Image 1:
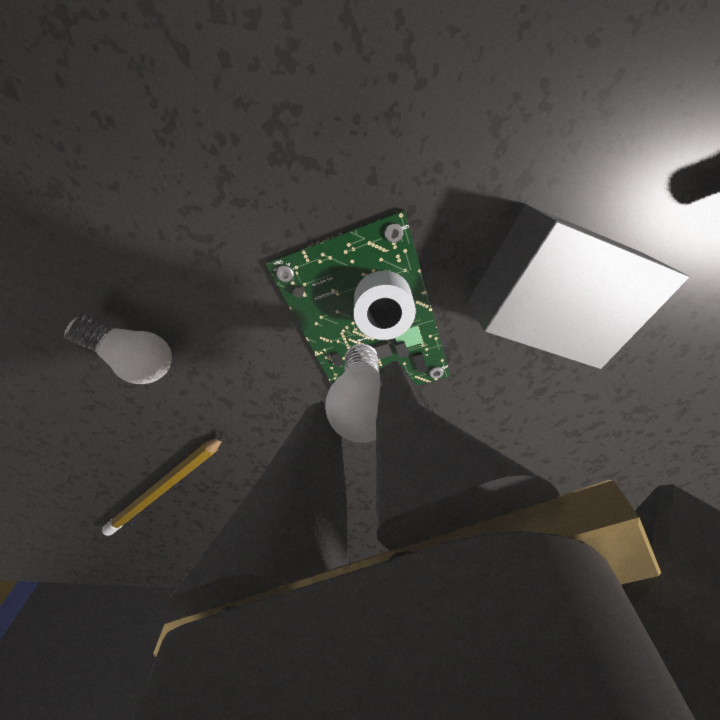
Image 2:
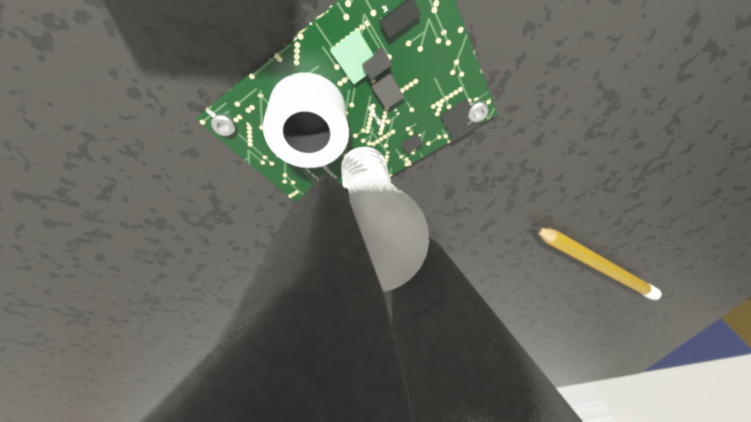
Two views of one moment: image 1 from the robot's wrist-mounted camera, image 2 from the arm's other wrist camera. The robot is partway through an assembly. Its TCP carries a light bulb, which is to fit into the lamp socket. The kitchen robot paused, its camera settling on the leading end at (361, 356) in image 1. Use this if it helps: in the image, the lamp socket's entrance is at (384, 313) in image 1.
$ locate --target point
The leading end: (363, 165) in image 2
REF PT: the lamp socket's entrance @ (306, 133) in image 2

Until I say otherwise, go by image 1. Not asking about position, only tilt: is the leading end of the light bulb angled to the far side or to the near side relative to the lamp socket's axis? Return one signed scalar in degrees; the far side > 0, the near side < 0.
0

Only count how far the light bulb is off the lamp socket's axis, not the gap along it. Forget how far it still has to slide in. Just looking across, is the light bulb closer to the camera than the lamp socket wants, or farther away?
farther away

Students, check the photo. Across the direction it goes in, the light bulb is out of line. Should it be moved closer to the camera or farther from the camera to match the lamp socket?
Closer

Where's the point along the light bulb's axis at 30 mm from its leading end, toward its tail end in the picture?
(361, 416)

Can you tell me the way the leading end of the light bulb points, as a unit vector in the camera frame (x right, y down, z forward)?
[0.00, -0.59, 0.81]

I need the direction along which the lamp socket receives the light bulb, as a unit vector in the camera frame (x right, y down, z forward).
[0.00, -0.59, 0.81]

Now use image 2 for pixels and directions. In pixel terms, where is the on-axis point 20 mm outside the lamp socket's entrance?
(303, 178)

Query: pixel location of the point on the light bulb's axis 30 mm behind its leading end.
(377, 254)

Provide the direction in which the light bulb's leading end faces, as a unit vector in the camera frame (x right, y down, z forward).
[-0.12, -0.69, 0.72]

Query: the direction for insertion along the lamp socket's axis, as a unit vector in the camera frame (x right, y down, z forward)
[-0.12, -0.69, 0.72]

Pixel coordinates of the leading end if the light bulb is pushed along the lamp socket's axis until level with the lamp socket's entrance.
(360, 147)

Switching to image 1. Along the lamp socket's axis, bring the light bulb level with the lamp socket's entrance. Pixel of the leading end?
(361, 343)
